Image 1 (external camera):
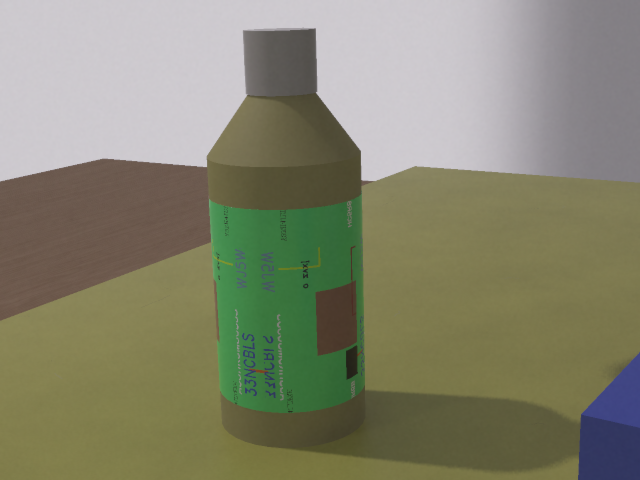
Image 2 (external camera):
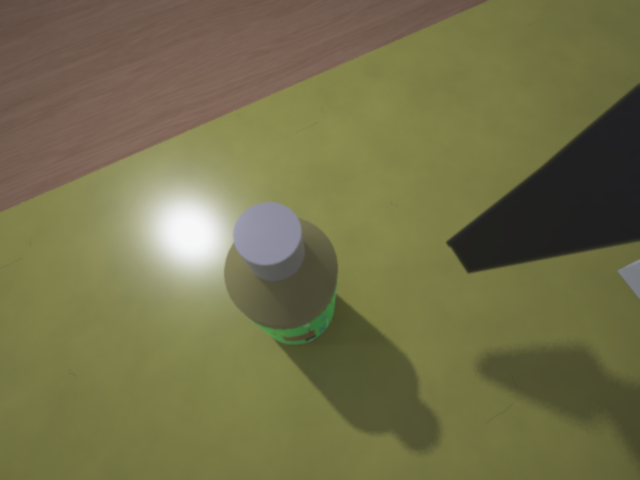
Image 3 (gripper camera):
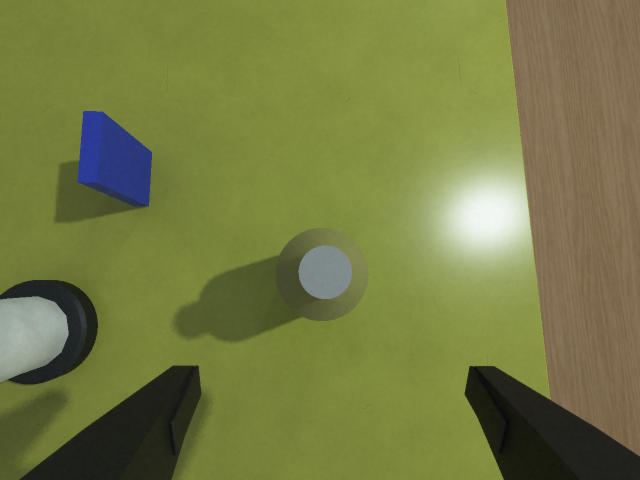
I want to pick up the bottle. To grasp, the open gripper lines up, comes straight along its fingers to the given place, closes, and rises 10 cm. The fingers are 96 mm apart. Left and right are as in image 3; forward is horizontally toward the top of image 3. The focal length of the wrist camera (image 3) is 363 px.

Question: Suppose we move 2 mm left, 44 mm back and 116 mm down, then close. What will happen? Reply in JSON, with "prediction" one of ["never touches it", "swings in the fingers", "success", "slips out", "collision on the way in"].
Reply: {"prediction": "never touches it"}

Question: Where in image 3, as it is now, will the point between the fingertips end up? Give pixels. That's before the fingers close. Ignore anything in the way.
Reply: (319, 401)
